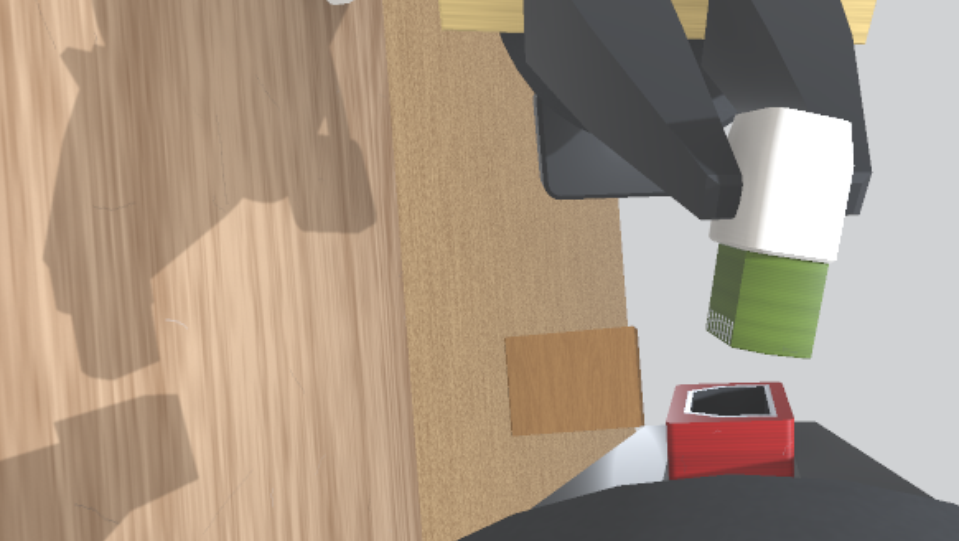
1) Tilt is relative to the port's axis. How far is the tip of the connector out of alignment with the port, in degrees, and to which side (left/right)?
11 degrees, left
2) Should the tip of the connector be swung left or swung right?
It should be swung right.
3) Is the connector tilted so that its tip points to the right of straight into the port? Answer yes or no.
no
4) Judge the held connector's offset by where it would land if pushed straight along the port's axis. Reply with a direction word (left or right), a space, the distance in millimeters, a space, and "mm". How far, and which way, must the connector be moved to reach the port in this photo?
left 4 mm
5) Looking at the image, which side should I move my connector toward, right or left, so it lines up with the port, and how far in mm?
Left, 4 mm
